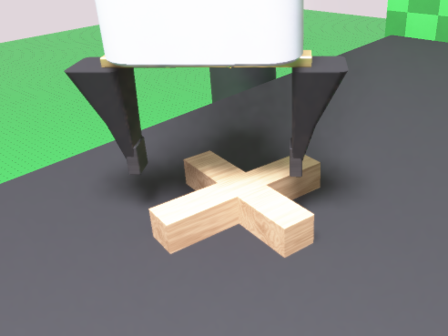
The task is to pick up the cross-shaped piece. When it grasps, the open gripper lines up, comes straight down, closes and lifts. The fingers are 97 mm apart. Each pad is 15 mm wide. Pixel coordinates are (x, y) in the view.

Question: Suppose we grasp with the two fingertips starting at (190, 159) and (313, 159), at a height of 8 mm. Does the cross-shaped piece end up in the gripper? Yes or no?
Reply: No
